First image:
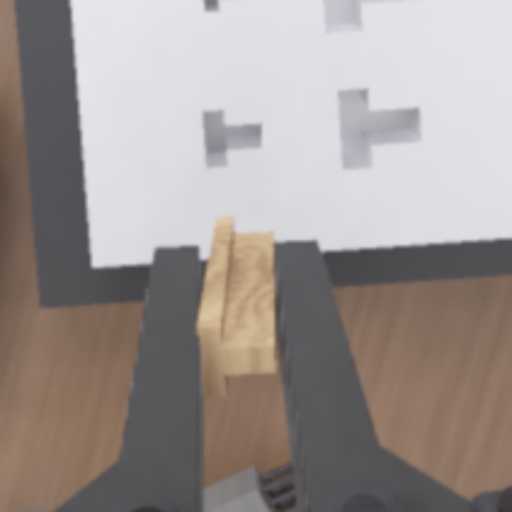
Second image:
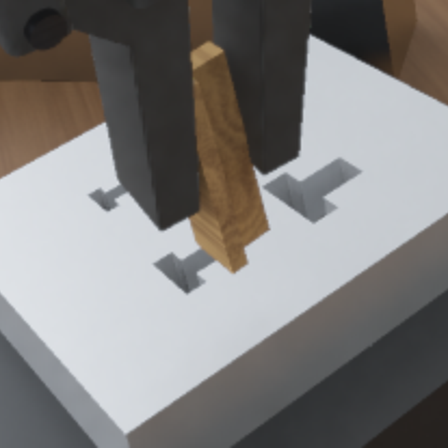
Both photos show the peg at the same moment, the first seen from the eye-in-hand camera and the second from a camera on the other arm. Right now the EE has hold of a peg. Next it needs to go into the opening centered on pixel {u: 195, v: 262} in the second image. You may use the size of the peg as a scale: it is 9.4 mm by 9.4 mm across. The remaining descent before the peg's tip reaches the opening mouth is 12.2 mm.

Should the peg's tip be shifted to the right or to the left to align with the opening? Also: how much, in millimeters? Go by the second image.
left, 7 mm
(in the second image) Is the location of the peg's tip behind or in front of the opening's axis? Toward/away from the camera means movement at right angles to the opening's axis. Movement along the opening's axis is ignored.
in front
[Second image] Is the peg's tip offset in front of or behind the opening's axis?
in front
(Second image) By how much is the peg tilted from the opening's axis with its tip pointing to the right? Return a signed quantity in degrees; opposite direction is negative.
1.9
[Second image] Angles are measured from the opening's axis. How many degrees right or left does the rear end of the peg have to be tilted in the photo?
1.9° right.
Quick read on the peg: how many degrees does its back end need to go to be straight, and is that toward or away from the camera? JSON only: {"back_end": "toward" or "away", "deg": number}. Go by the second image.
{"back_end": "away", "deg": 4.0}
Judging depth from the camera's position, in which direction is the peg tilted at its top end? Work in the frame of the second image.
Toward the camera's position
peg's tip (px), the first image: (246, 242)
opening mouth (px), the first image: (233, 137)
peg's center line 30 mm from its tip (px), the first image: (238, 344)
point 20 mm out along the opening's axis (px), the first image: (234, 172)
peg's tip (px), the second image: (238, 241)
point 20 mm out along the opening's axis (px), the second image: (170, 164)
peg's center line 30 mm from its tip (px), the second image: (195, 84)
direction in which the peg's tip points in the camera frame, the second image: [0.20, 0.85, 0.49]
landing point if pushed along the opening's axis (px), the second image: (253, 302)
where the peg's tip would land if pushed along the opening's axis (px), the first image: (245, 216)
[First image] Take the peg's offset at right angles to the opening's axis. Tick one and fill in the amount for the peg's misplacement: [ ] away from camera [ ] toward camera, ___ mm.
Away from camera, 14 mm
